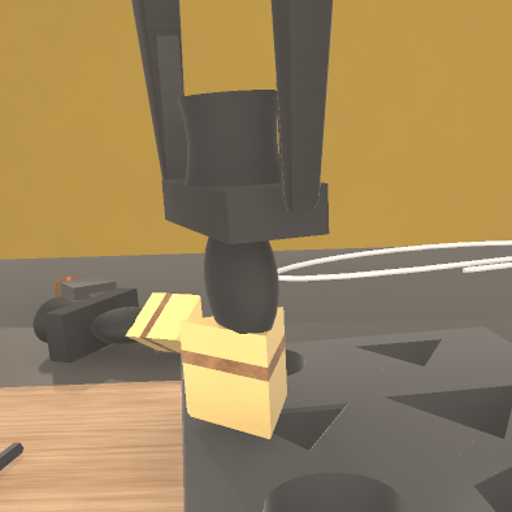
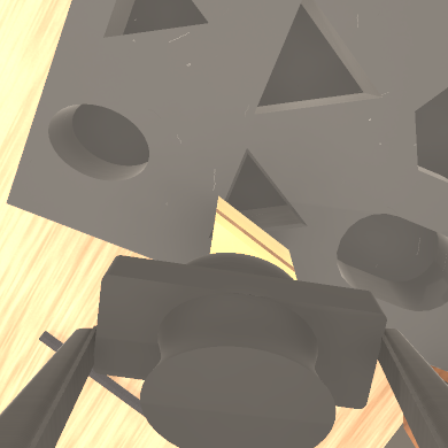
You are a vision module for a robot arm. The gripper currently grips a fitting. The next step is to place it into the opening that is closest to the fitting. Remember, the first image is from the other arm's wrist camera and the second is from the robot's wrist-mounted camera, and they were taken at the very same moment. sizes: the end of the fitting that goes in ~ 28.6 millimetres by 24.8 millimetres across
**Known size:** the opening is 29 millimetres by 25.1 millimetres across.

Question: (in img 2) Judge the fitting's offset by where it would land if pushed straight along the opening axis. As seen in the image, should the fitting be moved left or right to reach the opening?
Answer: Right

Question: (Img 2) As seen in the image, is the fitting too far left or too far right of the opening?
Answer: Too far left

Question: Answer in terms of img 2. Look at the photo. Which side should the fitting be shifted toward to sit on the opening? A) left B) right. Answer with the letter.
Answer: B

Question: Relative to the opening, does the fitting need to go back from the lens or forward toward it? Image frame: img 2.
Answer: Forward toward the lens, 11.1 mm.

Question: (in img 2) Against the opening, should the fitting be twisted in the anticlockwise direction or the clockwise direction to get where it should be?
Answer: clockwise

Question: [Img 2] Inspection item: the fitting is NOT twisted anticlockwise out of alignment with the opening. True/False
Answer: False

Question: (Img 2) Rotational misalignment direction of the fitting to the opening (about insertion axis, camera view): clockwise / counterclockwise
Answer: counterclockwise
